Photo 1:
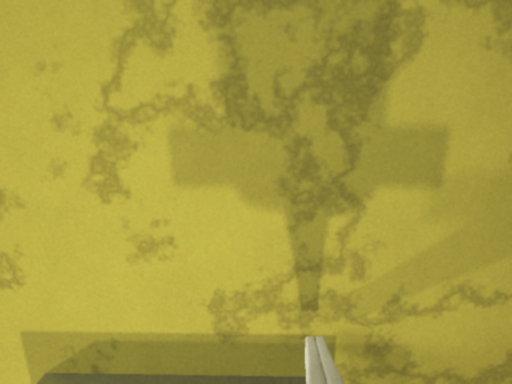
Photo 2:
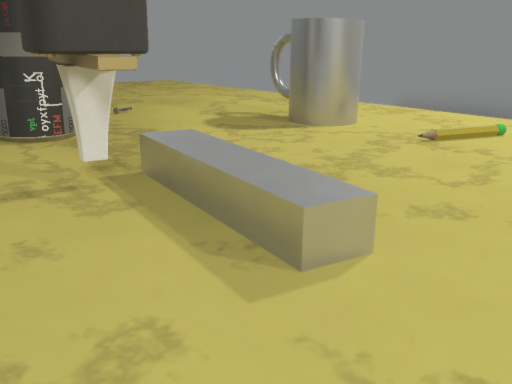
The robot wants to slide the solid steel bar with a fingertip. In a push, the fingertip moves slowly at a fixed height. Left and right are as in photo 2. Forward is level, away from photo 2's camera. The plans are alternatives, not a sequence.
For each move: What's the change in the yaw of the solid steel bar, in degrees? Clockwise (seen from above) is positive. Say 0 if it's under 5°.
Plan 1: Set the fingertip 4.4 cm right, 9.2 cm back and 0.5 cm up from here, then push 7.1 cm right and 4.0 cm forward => -30
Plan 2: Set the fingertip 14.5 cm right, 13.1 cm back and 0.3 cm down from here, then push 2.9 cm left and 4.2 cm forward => 0
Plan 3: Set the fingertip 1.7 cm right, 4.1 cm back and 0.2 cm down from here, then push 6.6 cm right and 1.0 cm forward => 0
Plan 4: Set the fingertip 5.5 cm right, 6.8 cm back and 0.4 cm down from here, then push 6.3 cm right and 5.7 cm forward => -48
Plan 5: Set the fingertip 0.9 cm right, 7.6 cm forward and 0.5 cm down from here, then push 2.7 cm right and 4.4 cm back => 0
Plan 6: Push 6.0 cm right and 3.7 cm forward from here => 26
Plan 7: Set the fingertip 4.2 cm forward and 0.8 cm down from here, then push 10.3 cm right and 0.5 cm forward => 25
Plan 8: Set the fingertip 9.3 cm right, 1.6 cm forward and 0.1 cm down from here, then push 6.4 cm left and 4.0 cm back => -39
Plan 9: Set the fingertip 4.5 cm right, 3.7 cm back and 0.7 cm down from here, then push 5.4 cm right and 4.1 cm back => -10
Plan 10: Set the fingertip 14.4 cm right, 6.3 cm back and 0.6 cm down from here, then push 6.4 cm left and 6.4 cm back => 30
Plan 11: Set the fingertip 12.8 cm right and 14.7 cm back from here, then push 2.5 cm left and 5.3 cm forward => 0
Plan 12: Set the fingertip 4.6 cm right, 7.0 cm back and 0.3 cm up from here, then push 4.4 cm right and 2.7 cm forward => -21
